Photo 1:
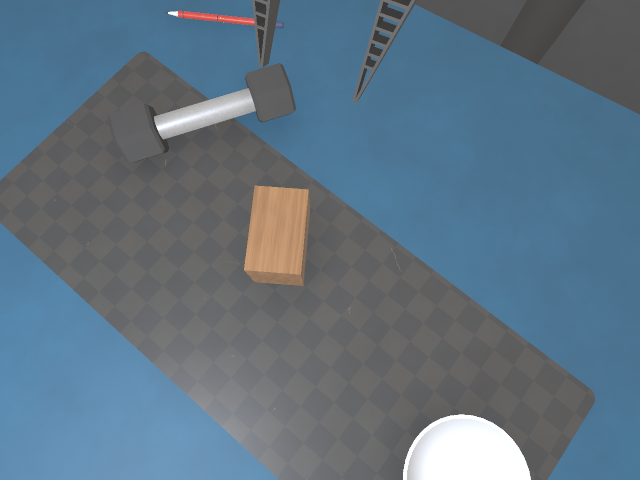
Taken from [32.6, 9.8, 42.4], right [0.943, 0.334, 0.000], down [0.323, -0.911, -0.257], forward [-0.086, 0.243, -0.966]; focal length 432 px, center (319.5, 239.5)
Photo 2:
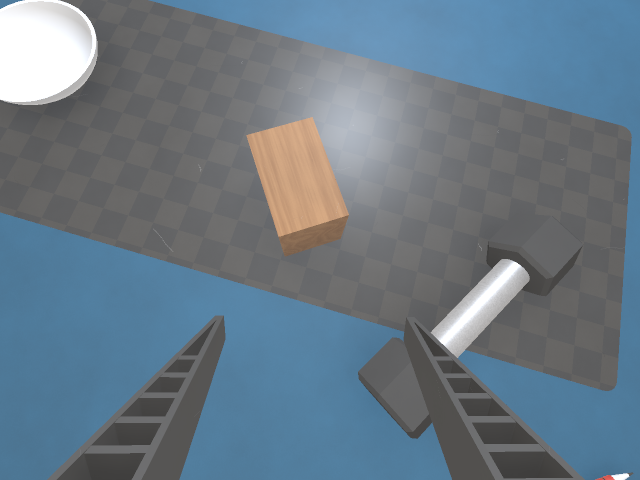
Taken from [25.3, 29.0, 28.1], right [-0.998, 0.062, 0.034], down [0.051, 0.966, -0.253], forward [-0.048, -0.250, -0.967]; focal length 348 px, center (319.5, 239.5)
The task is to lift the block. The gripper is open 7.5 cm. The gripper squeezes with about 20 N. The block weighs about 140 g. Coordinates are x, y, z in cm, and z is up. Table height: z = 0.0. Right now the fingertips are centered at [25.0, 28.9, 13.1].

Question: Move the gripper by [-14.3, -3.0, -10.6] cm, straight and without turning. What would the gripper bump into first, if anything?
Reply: The dumbbell
